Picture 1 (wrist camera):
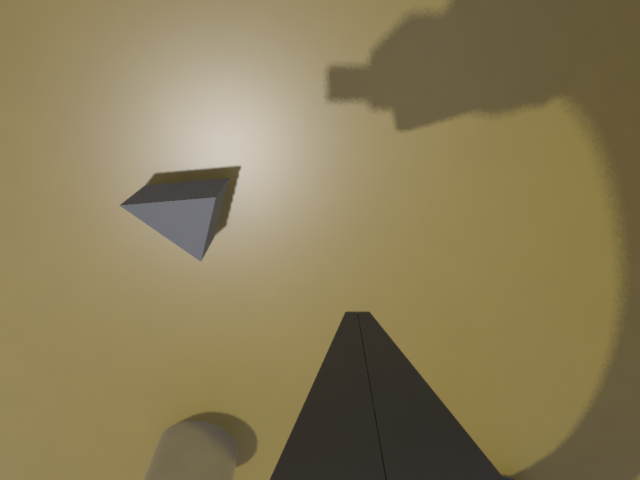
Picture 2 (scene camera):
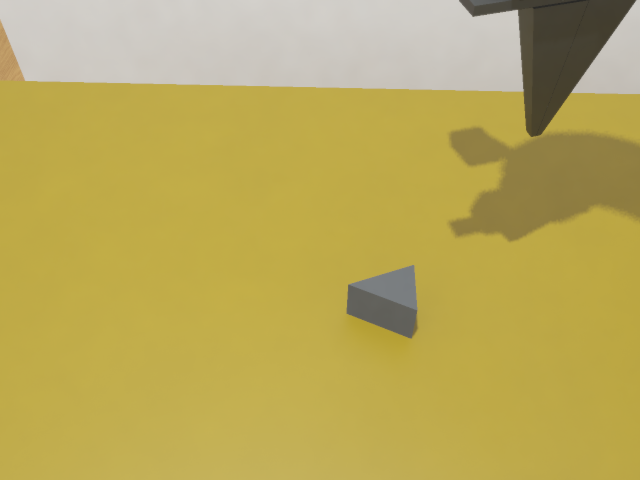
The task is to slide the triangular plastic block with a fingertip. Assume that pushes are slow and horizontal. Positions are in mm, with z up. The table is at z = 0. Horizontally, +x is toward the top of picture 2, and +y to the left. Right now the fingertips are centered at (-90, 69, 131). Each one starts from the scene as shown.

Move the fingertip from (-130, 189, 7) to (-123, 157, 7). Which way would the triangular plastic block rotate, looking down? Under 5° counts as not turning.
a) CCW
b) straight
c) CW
c

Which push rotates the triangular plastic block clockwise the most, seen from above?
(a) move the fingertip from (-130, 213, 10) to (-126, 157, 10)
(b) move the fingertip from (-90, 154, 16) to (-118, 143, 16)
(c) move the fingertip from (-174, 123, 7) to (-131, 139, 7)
(a)

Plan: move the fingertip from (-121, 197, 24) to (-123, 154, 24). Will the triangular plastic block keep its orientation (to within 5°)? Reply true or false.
true

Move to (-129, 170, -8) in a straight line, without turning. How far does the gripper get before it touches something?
About 126 mm
